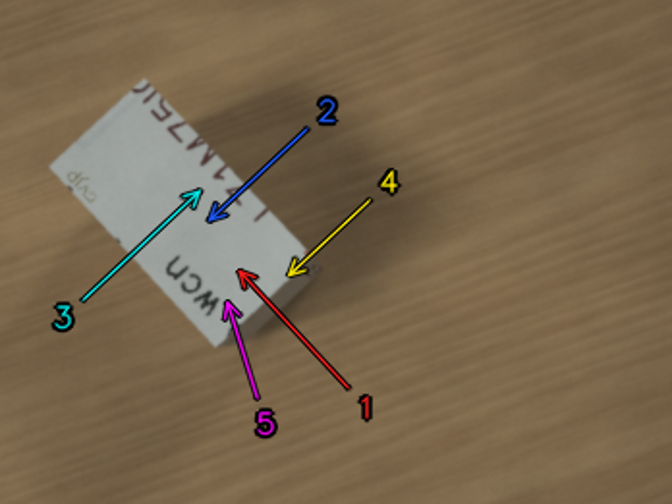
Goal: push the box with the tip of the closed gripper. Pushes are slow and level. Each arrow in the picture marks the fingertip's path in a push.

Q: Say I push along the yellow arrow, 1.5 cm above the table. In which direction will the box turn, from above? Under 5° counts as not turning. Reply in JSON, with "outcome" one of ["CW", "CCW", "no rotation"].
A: {"outcome": "CW"}
